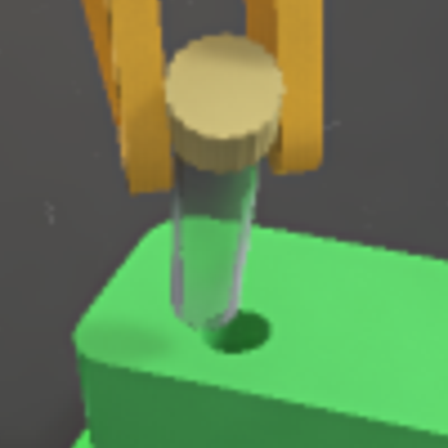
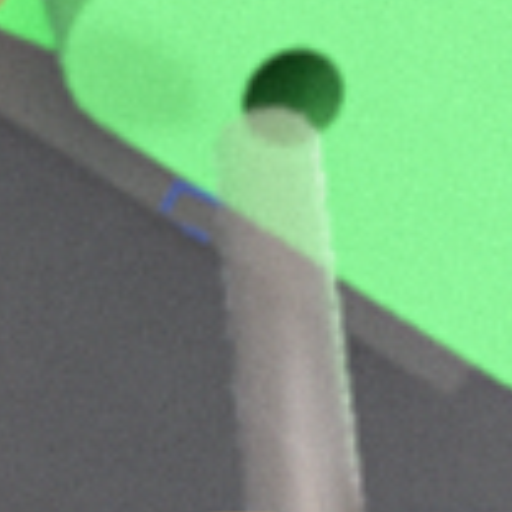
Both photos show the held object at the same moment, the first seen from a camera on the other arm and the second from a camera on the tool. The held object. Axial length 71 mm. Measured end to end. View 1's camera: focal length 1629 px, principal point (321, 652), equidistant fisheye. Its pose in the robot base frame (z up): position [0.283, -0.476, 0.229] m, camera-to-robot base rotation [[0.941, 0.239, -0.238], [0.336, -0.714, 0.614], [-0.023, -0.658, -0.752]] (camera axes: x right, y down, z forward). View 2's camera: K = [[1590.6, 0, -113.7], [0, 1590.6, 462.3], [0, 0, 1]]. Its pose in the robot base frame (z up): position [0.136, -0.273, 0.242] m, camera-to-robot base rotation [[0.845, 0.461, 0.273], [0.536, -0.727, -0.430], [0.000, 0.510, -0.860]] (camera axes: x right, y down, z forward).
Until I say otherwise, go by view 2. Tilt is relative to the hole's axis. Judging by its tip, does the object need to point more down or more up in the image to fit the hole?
down

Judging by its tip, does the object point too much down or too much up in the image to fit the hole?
up

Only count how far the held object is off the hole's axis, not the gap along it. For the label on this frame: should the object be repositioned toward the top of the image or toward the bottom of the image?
Top
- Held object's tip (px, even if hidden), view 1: (205, 299)
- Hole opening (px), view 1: (236, 331)
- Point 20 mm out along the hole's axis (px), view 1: (228, 223)
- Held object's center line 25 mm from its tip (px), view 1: (210, 238)
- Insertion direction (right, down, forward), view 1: [0.02, 0.66, 0.75]
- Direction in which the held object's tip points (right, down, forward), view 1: [-0.10, 0.12, 0.99]
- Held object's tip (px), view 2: (264, 136)
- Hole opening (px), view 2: (292, 98)
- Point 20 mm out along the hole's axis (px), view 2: (338, 163)
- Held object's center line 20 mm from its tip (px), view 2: (281, 306)
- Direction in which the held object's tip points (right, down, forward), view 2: [0.01, -0.91, 0.41]
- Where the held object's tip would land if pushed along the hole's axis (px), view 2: (248, 111)
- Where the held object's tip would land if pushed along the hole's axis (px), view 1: (208, 341)
